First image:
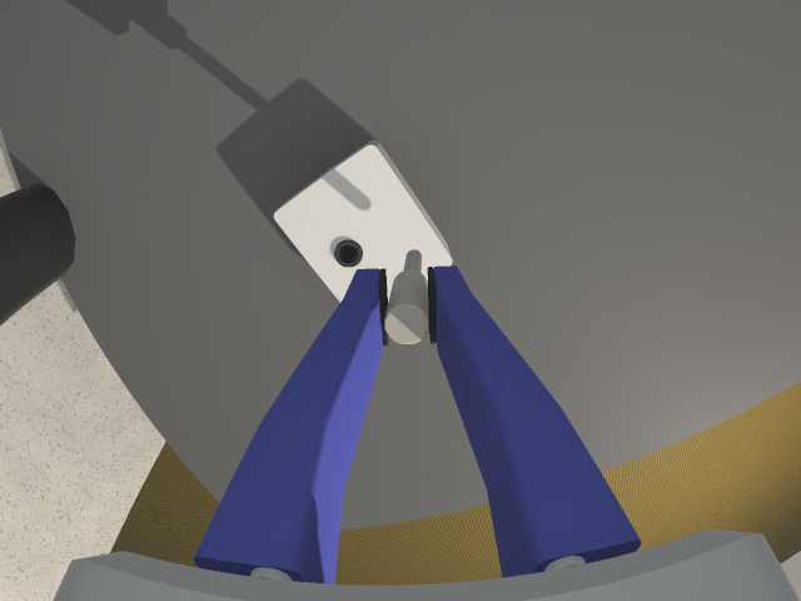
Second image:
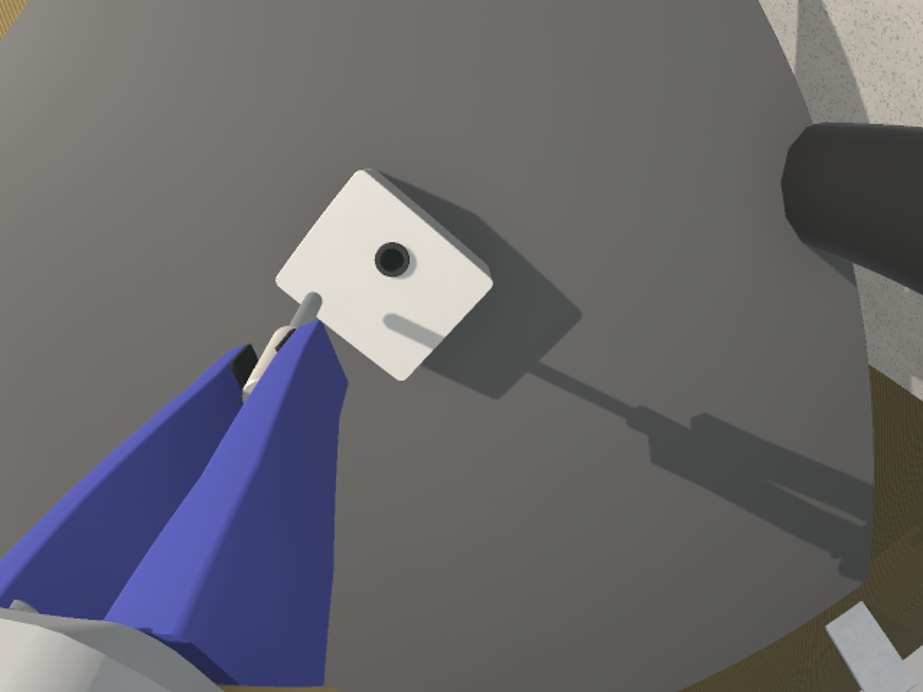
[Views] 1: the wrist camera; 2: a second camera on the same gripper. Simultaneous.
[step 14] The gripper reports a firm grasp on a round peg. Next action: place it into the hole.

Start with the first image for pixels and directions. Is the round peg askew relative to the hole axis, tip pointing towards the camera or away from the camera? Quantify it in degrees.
4° away

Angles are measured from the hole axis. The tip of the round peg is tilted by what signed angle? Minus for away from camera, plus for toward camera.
-4°

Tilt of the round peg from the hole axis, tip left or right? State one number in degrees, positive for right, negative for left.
4

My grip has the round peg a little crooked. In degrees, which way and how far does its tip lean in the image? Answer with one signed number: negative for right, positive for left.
-4°

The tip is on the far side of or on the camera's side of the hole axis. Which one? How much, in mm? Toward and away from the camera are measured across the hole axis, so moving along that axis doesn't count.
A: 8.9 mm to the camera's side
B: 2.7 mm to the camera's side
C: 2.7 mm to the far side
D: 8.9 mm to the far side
A

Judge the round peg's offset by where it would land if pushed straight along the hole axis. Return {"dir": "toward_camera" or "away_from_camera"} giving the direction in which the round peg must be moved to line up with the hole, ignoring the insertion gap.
{"dir": "away_from_camera"}
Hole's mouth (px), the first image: x=348, y=254
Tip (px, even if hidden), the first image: x=414, y=256
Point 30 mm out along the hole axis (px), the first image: x=340, y=277
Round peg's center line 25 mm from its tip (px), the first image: x=412, y=272
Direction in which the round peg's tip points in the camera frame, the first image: [0.04, -0.37, 0.93]
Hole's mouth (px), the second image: x=391, y=260
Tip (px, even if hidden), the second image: x=313, y=299
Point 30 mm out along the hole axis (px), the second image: x=381, y=277
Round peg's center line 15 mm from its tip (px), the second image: x=306, y=313
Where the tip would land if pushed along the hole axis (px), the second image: x=322, y=290
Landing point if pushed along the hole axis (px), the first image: x=413, y=246
